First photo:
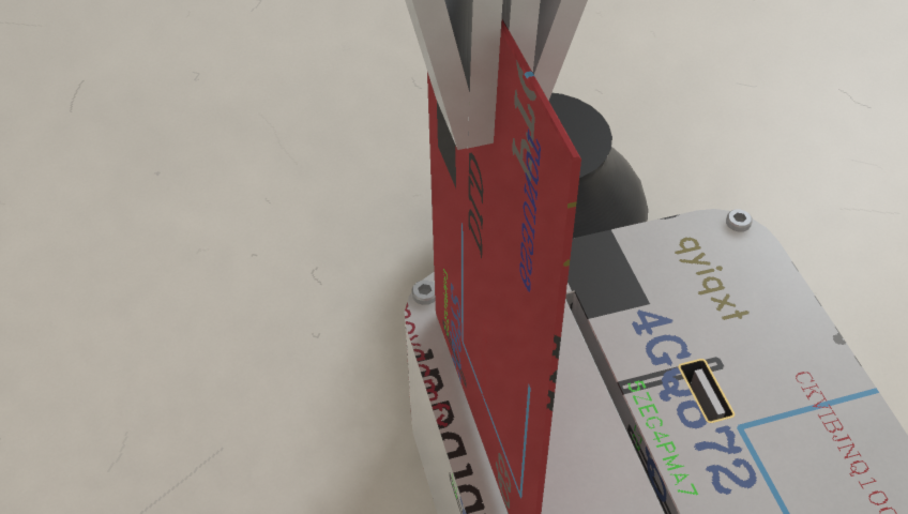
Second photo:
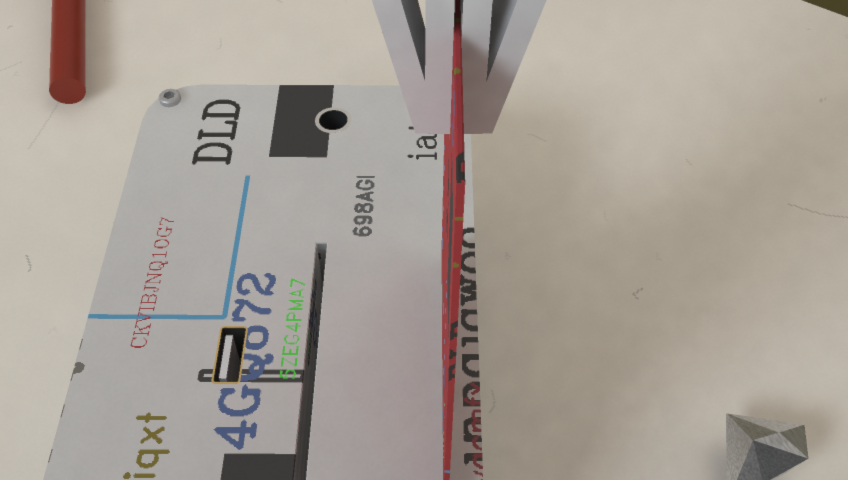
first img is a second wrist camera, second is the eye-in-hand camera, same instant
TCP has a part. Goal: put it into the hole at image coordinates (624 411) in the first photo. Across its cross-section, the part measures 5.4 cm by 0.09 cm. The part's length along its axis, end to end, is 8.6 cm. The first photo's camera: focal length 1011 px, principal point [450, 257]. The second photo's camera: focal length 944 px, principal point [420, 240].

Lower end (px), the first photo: [480, 429]
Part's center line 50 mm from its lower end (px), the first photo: [484, 228]
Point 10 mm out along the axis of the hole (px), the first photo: [631, 379]
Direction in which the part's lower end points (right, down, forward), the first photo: [0.01, 0.67, 0.74]
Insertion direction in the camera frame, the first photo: [0.00, 0.65, 0.76]
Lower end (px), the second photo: [444, 365]
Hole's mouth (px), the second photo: [311, 354]
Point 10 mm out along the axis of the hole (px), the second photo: [306, 326]
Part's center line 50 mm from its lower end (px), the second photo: [450, 199]
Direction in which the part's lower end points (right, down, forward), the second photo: [0.00, 0.60, 0.80]
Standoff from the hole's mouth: 1.1 mm
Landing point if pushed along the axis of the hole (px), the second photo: [444, 368]
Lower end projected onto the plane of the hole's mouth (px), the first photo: [480, 433]
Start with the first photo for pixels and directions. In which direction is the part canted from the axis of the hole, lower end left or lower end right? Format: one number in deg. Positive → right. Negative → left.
1
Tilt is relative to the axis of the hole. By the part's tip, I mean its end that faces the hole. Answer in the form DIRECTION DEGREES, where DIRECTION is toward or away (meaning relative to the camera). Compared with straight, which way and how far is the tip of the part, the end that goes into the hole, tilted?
toward 2
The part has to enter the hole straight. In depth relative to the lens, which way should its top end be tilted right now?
Toward the lens
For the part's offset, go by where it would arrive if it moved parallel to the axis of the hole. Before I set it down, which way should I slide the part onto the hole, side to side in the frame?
Right
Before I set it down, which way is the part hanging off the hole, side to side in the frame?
Left
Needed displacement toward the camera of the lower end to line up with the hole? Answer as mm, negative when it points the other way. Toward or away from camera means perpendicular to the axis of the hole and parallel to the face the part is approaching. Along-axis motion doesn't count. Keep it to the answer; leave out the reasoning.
-8.9
